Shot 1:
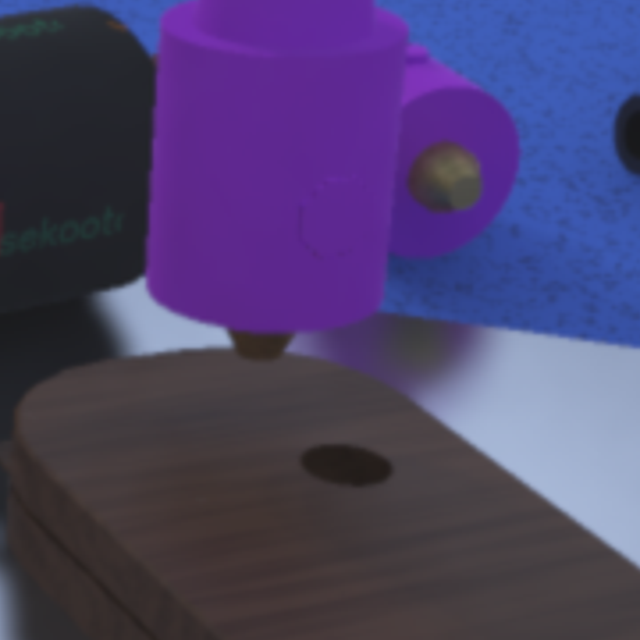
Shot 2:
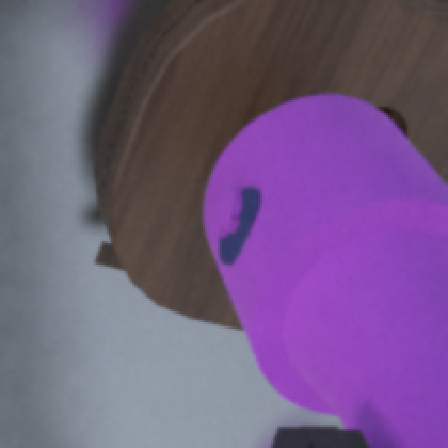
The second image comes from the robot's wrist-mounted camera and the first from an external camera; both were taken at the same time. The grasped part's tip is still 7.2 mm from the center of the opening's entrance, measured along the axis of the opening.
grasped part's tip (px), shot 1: [259, 352]
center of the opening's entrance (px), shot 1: [346, 465]
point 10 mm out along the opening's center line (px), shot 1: [360, 367]
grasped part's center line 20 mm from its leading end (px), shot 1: [274, 149]
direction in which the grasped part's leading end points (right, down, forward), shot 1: [0.01, 0.90, 0.43]
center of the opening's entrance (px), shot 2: [371, 143]
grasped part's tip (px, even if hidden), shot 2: [291, 175]
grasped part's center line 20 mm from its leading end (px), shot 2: [340, 256]
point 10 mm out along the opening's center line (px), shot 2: [403, 177]
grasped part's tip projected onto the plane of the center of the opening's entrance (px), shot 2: [273, 150]
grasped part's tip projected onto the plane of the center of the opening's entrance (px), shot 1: [250, 420]

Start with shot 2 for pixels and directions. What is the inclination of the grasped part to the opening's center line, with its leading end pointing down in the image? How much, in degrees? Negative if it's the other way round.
-0.1

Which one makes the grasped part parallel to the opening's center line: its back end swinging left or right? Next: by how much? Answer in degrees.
3.4° right

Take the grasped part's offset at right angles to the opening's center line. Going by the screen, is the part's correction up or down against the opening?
The correction is up on the screen.

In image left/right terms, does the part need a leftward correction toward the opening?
No

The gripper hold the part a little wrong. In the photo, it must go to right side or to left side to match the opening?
Right side
